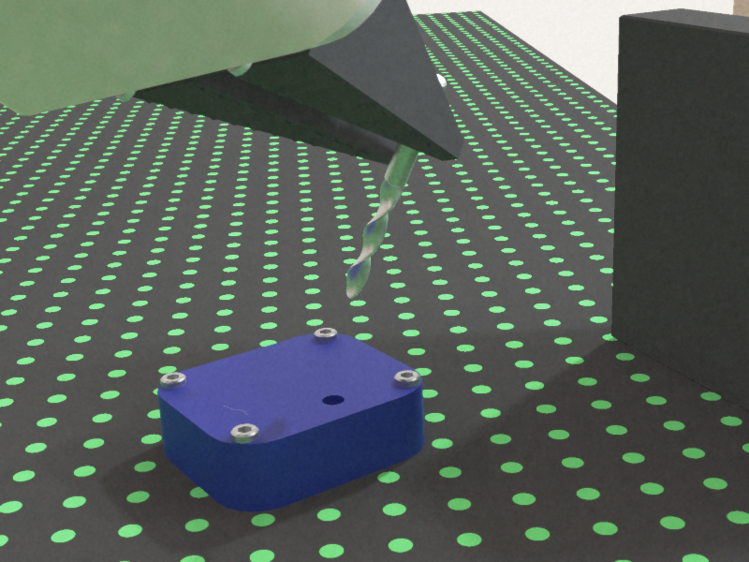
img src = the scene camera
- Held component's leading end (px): (350, 292)
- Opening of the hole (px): (333, 400)
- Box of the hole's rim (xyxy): [322, 395, 344, 404]
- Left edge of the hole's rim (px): (321, 400)
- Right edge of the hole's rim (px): (344, 399)
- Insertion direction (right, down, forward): [0.05, 0.94, 0.34]
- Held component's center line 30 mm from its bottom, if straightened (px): (343, 160)
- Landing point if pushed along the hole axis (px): (355, 381)
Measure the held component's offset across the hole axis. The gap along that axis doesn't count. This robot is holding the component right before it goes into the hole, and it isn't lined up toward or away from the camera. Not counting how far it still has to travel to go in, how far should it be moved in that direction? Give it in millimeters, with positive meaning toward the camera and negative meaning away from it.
+8.9 mm
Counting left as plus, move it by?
5.3 mm
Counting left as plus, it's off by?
-5.3 mm
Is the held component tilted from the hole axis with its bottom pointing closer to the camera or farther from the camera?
Farther
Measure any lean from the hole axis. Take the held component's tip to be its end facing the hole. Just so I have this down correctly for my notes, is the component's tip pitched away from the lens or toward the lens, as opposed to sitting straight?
Away
